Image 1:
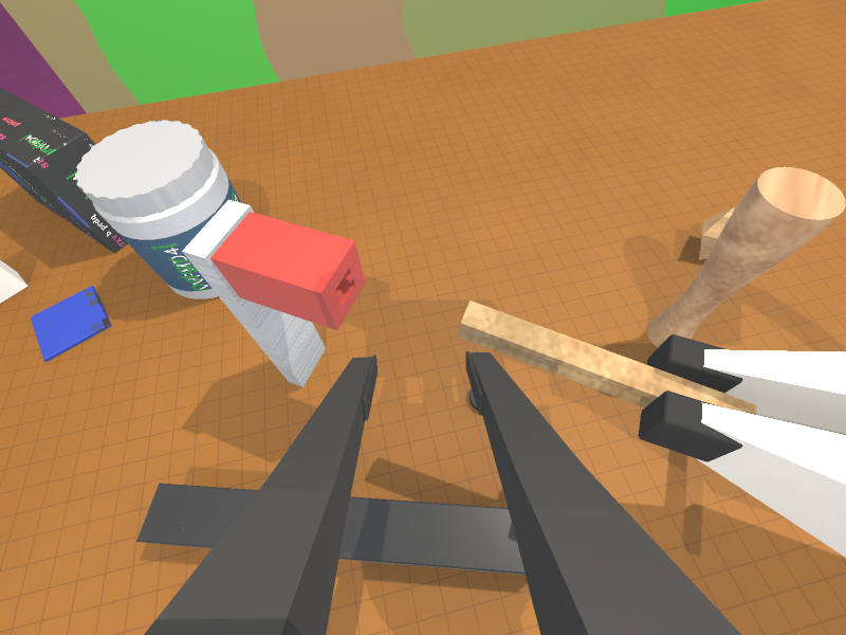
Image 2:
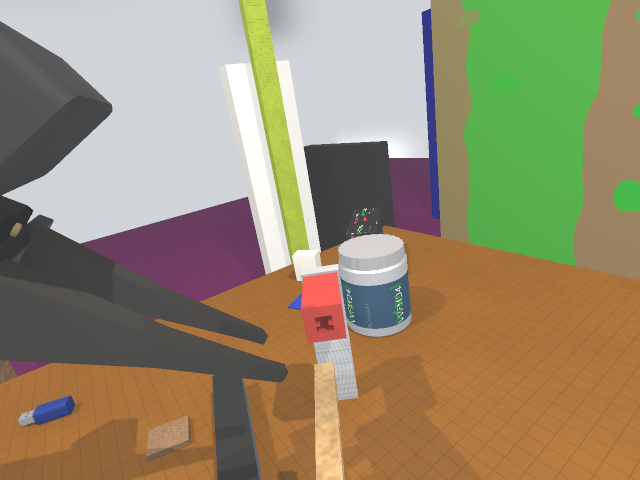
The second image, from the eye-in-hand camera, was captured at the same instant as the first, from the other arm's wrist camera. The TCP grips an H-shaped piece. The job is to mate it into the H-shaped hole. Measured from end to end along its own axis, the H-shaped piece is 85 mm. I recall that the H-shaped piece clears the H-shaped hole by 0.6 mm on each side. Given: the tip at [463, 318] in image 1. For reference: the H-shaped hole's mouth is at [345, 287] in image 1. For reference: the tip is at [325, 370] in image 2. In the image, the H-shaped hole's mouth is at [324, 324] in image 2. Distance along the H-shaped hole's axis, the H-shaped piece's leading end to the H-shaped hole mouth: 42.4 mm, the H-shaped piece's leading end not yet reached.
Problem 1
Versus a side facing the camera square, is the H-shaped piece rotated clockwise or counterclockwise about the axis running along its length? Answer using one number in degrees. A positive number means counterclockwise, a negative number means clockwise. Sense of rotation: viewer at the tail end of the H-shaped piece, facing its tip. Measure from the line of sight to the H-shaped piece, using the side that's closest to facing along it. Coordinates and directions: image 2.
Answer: 6.2
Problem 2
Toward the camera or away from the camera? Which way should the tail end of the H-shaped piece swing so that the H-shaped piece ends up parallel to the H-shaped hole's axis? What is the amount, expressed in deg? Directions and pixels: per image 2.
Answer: 6.4° toward
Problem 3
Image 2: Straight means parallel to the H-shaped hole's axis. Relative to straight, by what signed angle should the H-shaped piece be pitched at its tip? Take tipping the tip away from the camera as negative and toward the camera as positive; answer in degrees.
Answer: -6.4°
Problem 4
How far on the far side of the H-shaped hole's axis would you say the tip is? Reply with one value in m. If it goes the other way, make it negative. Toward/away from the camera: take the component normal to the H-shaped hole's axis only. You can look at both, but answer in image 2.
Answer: -0.003
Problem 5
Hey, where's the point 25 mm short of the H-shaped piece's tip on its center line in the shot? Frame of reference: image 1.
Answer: [540, 347]
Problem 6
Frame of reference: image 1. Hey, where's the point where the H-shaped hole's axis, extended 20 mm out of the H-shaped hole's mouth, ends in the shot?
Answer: [399, 303]
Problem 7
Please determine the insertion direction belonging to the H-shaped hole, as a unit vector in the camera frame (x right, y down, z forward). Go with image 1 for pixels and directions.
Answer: [-0.93, -0.29, 0.23]
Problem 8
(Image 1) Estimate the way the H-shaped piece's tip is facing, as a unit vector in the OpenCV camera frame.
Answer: [-0.93, -0.35, 0.14]
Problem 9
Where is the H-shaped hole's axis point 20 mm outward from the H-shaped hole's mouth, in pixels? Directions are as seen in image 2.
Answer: [325, 345]
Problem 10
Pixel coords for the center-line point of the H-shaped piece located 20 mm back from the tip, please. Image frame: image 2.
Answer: [327, 407]
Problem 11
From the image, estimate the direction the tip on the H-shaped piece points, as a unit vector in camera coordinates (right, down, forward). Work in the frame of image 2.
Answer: [-0.02, -0.44, 0.90]
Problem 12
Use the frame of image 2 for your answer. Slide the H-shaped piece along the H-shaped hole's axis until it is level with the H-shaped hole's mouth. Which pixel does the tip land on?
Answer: [323, 319]
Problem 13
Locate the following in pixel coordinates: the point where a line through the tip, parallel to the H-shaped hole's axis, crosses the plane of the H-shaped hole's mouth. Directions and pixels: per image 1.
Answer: [343, 282]
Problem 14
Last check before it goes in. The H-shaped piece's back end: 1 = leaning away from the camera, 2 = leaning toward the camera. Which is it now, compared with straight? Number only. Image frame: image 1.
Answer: 1
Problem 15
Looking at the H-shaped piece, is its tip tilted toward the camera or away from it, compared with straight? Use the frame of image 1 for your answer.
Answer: toward
